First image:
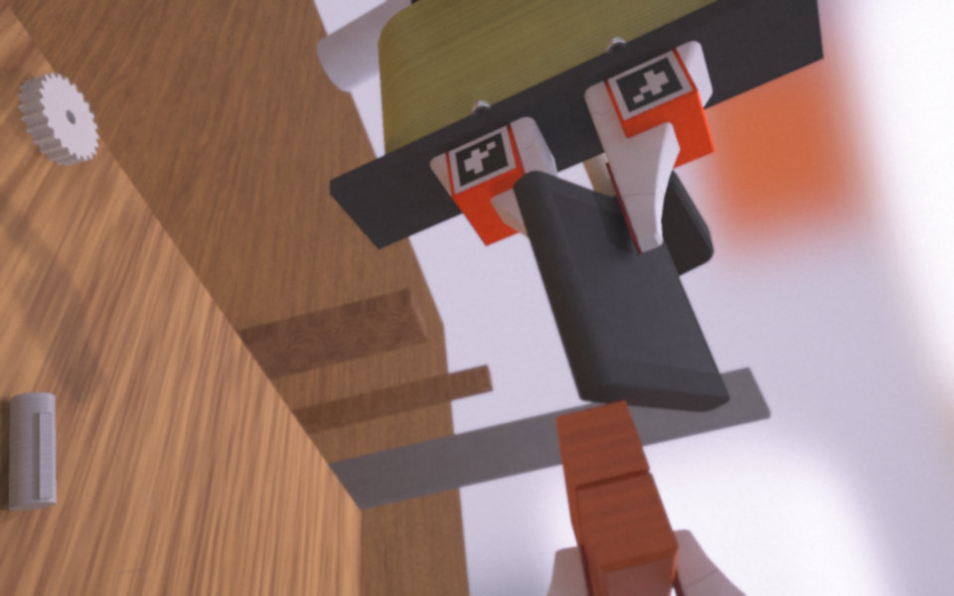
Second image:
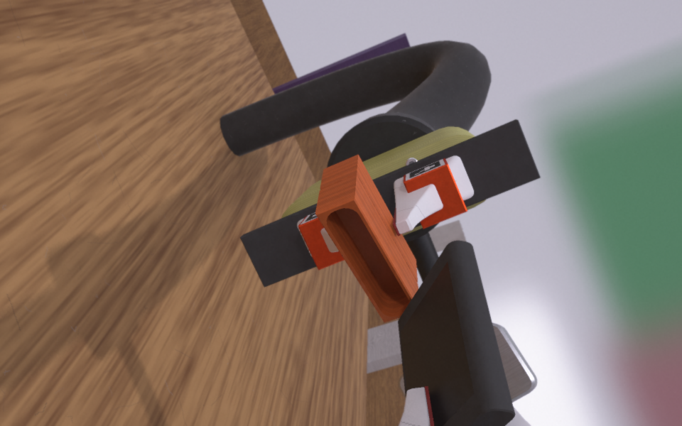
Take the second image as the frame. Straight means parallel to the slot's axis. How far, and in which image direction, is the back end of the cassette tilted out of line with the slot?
3° to the right

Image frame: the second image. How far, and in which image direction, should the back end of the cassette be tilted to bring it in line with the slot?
3° to the left

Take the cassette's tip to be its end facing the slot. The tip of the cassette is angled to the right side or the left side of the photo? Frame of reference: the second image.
It is angled to the left side.

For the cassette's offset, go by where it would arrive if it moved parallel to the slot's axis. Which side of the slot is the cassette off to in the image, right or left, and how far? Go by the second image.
Right, 17.4 mm

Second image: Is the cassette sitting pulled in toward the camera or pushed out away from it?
Pushed out away from the camera, 4.7 mm.

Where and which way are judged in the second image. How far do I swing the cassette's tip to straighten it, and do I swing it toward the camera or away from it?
11°, away from the camera

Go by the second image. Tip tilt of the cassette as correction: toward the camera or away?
As correction, the tip should be tilted 11° away from the camera.

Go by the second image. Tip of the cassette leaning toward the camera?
Yes

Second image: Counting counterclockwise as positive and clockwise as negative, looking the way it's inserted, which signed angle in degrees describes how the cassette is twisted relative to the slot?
-44°

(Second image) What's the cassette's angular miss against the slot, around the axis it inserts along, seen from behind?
44 degrees clockwise

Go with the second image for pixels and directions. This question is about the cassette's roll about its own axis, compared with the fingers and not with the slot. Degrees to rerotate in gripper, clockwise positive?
-28°
